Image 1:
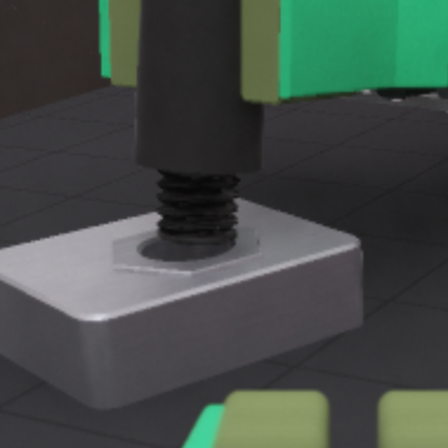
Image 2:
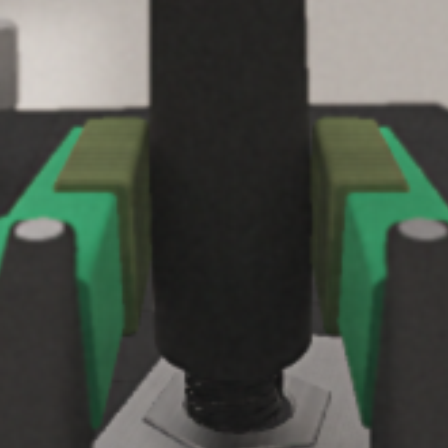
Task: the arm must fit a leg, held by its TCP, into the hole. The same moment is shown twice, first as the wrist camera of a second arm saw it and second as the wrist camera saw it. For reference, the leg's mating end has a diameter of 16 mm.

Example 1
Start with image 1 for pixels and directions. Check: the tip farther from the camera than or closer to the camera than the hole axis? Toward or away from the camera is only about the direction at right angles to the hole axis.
Farther

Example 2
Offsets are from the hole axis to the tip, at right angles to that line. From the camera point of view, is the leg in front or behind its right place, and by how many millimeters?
Behind, 1.1 mm

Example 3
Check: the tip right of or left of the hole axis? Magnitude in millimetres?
2.2 mm right

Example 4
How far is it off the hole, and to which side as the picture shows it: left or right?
2.2 mm to the right

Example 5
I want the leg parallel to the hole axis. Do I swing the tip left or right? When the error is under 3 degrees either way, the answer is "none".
Right

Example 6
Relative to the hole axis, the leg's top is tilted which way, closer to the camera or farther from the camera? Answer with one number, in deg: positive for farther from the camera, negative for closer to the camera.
5

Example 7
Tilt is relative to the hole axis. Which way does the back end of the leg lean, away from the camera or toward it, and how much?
Away from the camera, 5 degrees.
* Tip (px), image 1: (196, 237)
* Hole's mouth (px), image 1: (186, 245)
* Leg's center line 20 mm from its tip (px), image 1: (199, 131)
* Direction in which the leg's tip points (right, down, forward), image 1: [-0.06, 0.94, 0.33]
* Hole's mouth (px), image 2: (239, 403)
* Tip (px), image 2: (234, 404)
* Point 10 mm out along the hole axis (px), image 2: (239, 350)
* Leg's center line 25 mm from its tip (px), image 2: (232, 271)
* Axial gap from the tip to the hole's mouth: 1.1 mm
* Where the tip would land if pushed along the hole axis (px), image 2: (234, 410)
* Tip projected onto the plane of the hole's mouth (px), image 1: (197, 243)
